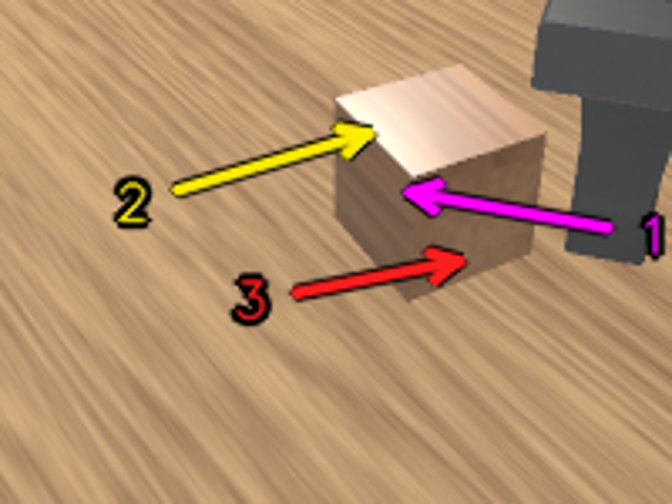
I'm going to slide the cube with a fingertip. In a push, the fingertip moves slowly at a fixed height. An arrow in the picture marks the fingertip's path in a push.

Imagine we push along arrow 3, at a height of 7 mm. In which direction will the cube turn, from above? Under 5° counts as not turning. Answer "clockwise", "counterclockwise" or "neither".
counterclockwise
